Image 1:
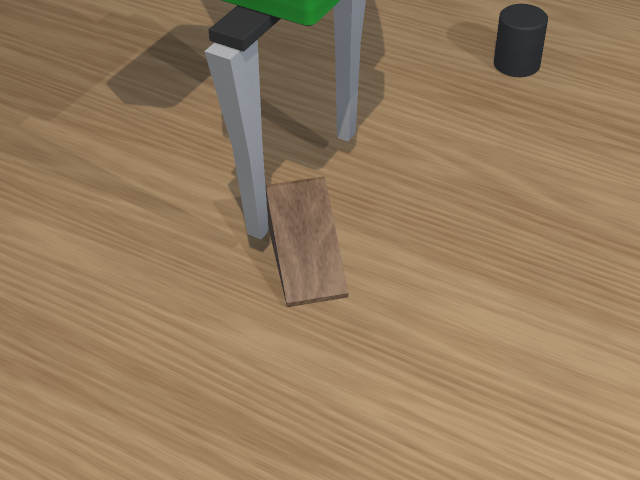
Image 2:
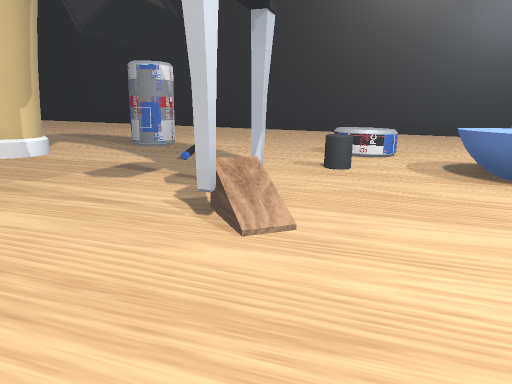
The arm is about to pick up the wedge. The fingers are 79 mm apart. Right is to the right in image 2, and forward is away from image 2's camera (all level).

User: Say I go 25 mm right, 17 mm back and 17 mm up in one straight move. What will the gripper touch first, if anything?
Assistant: The wedge
